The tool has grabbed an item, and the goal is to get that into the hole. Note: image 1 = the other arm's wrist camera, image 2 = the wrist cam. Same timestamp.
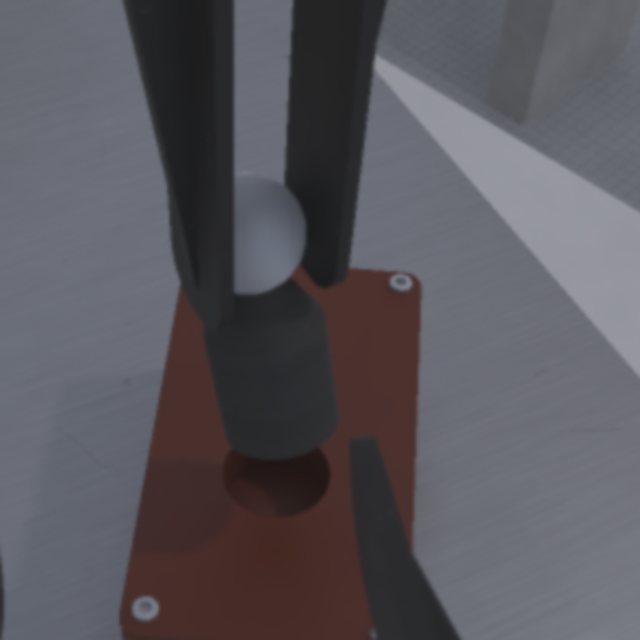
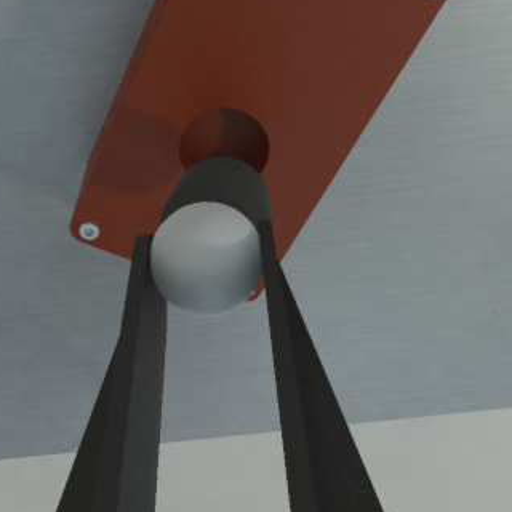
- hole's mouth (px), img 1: (276,472)
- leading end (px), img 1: (281,424)
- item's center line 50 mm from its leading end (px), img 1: (241,204)
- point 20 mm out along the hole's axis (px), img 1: (279,416)
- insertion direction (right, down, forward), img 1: [-0.01, 0.54, 0.84]
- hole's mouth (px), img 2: (224,150)
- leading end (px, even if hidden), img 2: (222,204)
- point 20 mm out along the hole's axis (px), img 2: (226,186)
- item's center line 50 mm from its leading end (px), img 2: (204,269)
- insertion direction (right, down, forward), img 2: [-0.06, -0.58, 0.81]
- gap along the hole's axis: 22.5 mm
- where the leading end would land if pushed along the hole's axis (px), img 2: (220,163)
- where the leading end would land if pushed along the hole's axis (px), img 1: (278,487)

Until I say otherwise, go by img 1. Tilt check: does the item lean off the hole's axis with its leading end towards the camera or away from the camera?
towards

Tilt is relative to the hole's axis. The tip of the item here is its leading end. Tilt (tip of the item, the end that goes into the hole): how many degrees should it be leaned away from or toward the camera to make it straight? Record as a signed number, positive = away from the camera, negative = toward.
13°

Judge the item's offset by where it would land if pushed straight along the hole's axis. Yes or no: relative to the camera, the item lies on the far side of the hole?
No

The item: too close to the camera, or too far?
Too close

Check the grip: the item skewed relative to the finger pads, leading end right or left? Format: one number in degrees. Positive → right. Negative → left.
3

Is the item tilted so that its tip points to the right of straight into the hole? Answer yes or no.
yes

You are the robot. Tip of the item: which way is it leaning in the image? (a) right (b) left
a

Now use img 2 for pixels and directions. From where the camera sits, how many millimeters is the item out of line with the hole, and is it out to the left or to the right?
1.1 mm, to the left

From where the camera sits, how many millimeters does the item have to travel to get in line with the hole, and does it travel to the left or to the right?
1.1 mm, to the right
